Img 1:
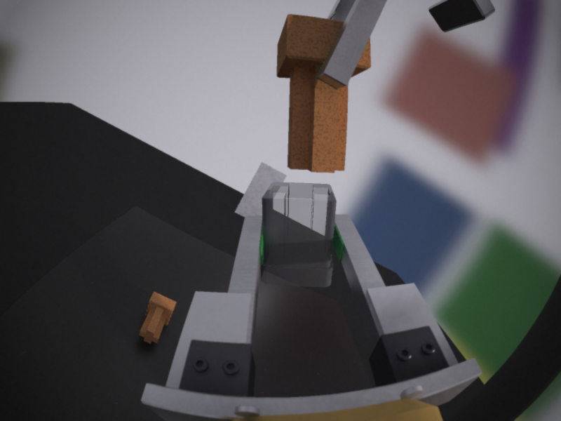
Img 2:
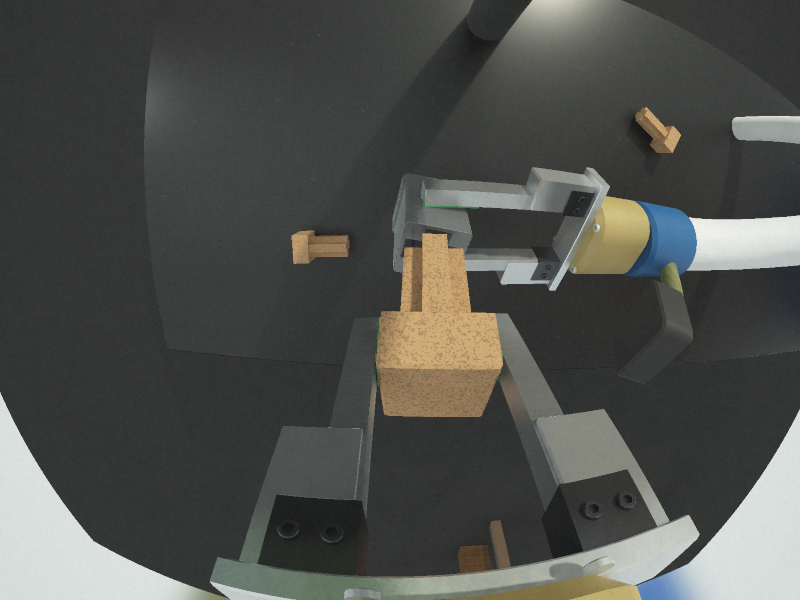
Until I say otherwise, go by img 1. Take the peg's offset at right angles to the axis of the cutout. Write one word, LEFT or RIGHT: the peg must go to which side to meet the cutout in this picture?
LEFT

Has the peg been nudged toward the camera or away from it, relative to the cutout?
Away from it

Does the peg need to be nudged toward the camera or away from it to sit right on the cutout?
Toward it

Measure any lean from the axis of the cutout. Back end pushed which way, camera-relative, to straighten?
Toward the camera.

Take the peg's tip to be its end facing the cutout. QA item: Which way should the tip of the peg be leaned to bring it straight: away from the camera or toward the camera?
The tip should be leaned 2° away from the camera.

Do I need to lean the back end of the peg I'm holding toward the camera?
Yes.
